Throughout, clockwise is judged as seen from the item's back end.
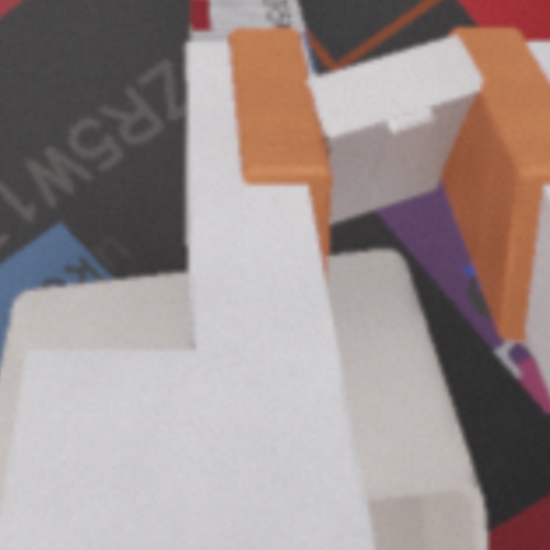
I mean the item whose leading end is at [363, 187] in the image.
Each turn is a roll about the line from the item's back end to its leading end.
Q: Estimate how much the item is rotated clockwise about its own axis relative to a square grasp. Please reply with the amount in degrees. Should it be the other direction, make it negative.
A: -17.9
